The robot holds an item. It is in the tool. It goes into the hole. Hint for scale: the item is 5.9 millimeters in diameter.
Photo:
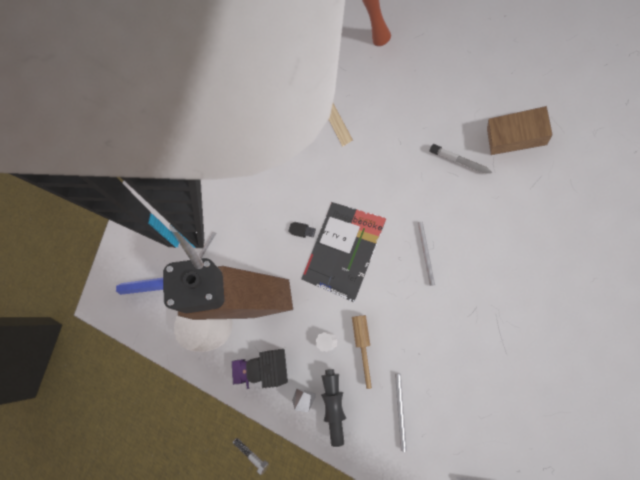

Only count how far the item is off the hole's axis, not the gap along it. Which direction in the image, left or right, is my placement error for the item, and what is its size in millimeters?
Right, 13.0 mm
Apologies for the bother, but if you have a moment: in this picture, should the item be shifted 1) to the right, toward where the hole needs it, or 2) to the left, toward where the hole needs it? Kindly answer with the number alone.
2
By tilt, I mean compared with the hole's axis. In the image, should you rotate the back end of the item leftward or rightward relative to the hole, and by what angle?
Leftward, 5.6°
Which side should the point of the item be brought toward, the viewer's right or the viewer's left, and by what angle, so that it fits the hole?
The viewer's right, 5.6°
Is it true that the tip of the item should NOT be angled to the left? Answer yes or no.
yes
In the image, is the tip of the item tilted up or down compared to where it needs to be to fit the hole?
down
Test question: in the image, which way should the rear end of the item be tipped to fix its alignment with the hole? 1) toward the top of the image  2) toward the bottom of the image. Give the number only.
2
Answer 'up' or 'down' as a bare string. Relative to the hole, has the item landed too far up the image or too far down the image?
up
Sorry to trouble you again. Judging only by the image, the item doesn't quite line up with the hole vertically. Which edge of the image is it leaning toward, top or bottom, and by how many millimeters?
Top, 4.2 mm
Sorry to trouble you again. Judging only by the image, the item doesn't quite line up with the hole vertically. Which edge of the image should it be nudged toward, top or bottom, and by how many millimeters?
Bottom, 4.2 mm
